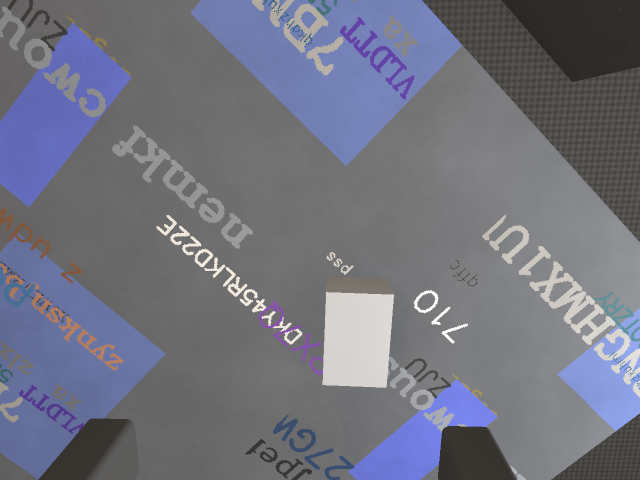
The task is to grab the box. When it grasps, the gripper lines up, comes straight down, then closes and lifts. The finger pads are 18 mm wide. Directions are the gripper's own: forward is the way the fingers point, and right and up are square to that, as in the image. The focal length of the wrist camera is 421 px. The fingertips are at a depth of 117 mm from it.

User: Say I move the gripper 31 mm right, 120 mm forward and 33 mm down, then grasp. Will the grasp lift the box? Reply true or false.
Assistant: false

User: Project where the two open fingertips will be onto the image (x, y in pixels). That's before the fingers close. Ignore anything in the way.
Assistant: (288, 347) and (434, 350)

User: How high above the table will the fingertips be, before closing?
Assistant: 37 mm
